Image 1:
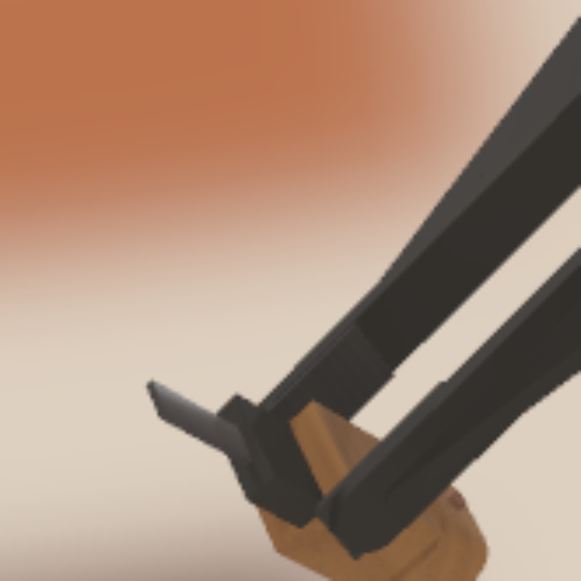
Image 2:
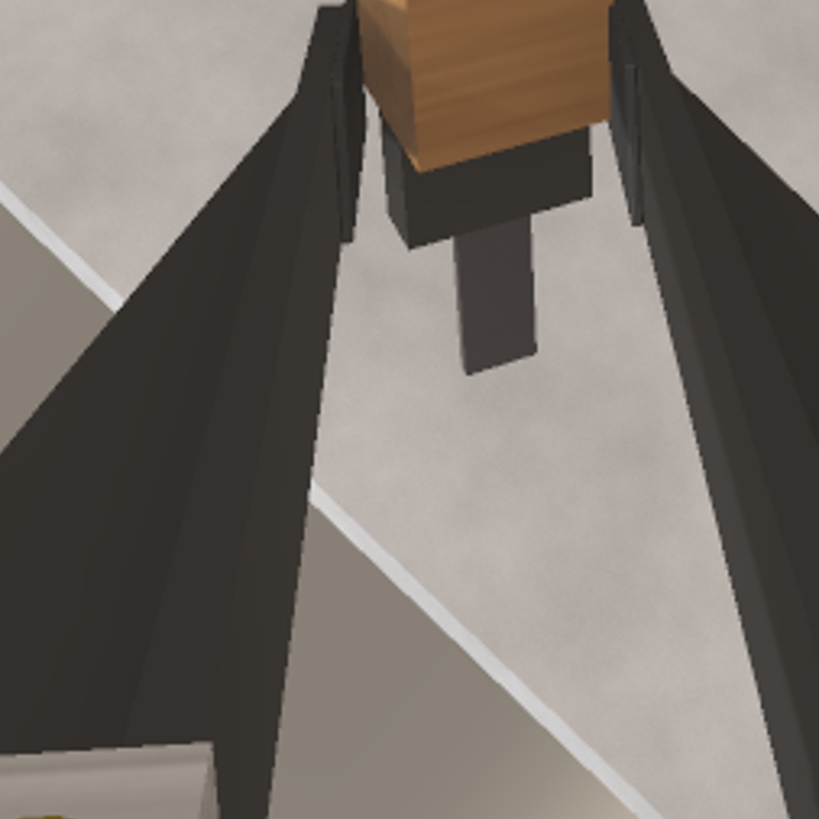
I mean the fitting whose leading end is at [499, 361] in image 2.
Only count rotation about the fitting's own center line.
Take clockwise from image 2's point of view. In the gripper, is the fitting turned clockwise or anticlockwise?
anticlockwise
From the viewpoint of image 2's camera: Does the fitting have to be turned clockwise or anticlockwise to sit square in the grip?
clockwise
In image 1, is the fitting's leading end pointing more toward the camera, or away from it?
toward
